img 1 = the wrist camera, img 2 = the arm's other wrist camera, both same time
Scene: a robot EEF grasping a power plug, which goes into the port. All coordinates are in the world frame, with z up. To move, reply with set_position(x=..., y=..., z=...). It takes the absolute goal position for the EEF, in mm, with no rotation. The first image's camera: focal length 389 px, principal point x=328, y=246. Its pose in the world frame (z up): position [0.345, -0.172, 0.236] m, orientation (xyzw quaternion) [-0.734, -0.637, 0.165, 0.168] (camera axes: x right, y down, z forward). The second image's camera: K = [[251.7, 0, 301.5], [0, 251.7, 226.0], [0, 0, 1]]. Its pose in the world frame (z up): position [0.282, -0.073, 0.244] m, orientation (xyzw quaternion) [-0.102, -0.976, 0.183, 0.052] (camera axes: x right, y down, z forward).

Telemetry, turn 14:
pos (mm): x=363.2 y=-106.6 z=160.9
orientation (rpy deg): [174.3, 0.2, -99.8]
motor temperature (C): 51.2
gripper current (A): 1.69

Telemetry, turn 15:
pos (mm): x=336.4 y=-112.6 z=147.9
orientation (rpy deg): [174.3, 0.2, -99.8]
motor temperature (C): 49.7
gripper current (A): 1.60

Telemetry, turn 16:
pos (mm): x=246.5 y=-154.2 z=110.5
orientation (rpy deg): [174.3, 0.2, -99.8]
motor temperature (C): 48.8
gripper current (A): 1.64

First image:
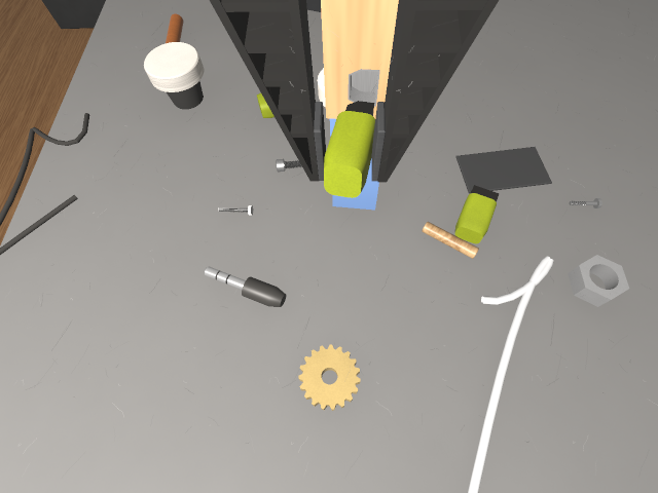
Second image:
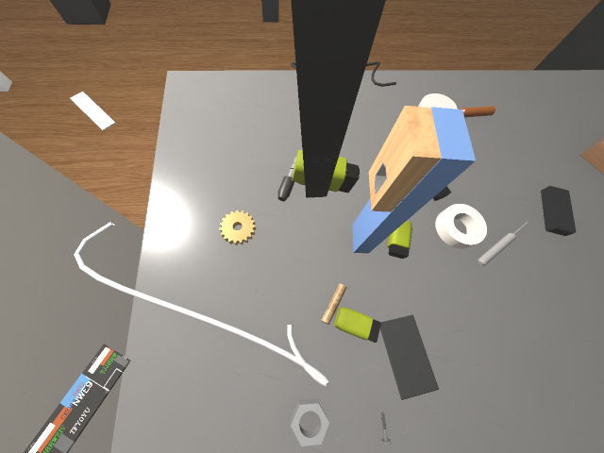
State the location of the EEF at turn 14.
x=363.2 y=-106.6 z=160.9

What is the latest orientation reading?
[174.3, 0.2, -99.8]

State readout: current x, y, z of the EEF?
x=246.5 y=-154.2 z=110.5

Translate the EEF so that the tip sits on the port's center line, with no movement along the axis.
set_position(x=246.5, y=-154.2, z=113.2)
